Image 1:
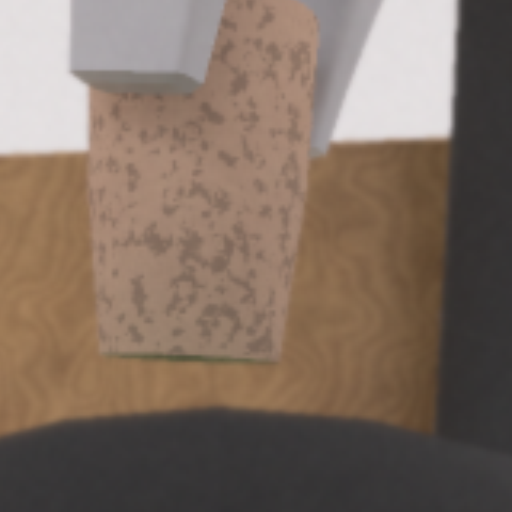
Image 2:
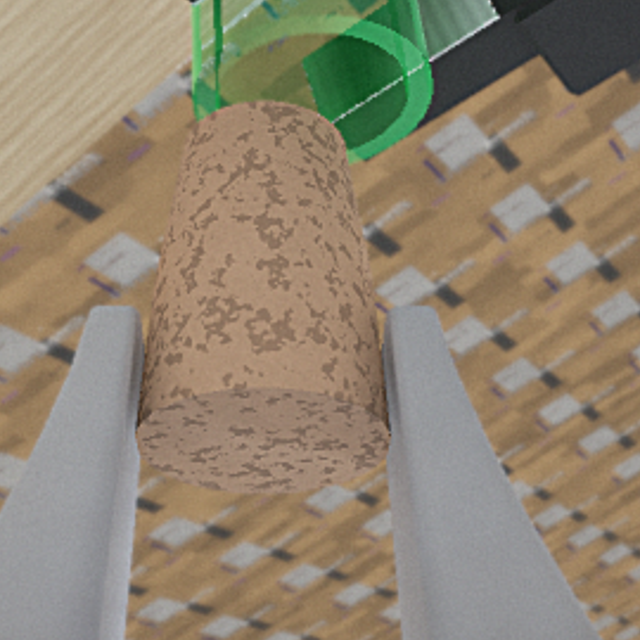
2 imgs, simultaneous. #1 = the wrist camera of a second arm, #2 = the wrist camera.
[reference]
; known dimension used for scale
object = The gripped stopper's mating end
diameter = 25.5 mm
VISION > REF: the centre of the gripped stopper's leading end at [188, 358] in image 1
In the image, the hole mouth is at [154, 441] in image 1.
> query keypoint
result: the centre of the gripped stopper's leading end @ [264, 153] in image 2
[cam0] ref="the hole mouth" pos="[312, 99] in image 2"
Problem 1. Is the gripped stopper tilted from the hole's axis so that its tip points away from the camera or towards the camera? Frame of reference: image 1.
Towards
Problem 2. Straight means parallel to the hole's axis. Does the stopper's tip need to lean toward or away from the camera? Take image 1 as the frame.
It needs to lean away from the camera.
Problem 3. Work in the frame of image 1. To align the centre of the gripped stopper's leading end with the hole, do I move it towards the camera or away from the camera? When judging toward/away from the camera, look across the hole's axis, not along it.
Towards
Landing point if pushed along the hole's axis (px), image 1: [188, 437]
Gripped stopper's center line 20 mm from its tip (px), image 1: [195, 189]
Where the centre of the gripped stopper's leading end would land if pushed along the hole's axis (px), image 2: [261, 99]
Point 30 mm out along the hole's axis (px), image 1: [153, 172]
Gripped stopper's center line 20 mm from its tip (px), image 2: [263, 288]
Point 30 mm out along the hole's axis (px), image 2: [332, 295]
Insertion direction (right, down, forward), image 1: [0.00, 1.00, -0.01]
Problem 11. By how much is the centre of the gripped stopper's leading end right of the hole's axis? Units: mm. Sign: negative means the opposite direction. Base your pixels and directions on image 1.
3.9
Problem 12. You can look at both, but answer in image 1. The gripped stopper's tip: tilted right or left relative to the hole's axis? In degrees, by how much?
2.6° left
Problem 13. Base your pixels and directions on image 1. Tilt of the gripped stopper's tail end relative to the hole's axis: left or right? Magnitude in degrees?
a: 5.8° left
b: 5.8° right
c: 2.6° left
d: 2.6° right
d
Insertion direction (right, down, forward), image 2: [-0.05, -0.77, 0.63]
